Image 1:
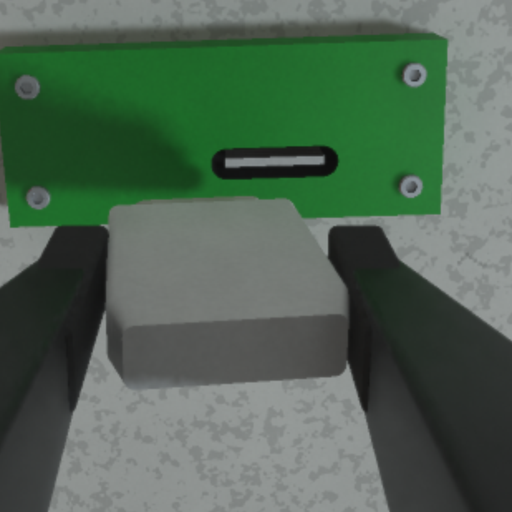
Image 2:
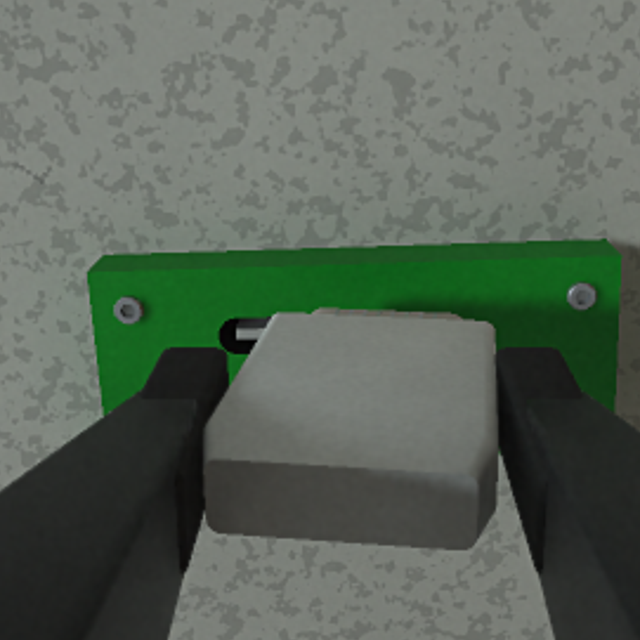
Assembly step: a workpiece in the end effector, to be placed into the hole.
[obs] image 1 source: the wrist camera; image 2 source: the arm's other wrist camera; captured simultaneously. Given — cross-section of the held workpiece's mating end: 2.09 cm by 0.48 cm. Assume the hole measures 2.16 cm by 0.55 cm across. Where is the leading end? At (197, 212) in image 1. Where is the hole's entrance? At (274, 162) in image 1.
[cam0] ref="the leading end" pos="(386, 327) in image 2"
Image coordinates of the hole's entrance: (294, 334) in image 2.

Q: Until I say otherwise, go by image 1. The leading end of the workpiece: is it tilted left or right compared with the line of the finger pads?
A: Left
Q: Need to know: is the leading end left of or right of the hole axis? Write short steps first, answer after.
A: Leading end at (197, 212), hole at (274, 162)
Gap along the axis ≈ 10.5 mm
Pushed straight in, it lands at (199, 190)
Its miss has a component of 77.2 px left
Scale that way ≈ 5.89 px/mm
Offset = 77.2 / 5.89 = 13.1 mm
So: Left
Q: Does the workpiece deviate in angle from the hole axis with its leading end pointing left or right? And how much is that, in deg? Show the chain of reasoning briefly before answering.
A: Leading end at (197, 212)
30 mm back along its center line: (221, 296)
If it were straight, that would be at (191, 297)
The difference has a component of 30.1 px right
At about 8.25 px/mm, that's 30.1 / 8.25 = 3.6 mm
Its tail end leans asin(3.6 / 30) = 7° that way, so its leading end points left
So: 7° left
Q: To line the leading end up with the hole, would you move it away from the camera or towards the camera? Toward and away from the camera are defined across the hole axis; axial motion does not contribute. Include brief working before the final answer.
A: Image 1: leading end at (197, 212), hole at (274, 162)
Image 2: leading end at (386, 327), hole at (294, 334)
Let g be the gap along the axis, d the offset away from image 1's camera, and s the offset to the right in image 1
s ≈ -13.1 mm
In image 1 it looks 4.7 mm out along the axis: 0.29 g + 0.94 d + 0.16 s = 4.7
In image 2 it looks -3.0 mm out along the axis: 0.37 g - 0.9 d + 0.24 s = -3.0
Solving: g = 10.3 mm, d = 4.1 mm
So: Towards
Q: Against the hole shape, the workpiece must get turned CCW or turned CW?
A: CCW
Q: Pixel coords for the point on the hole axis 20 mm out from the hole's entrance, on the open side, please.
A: (284, 202)
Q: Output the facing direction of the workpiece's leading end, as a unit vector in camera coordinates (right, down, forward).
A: [-0.12, -0.25, 0.96]
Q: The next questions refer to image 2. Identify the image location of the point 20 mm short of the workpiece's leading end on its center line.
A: (369, 392)
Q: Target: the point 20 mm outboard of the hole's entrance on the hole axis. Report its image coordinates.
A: (283, 394)
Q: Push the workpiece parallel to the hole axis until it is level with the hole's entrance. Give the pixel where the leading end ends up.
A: (384, 301)
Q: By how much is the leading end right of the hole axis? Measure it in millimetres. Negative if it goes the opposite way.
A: 12.4
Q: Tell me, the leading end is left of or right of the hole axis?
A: Right
